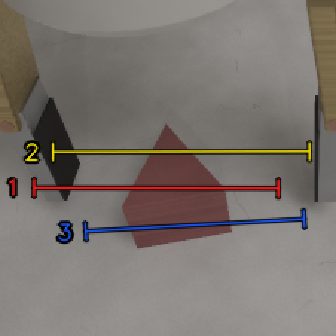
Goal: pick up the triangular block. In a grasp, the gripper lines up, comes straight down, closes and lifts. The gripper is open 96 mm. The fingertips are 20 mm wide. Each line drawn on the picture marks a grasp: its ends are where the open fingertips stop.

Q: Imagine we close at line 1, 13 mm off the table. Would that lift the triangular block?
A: Yes
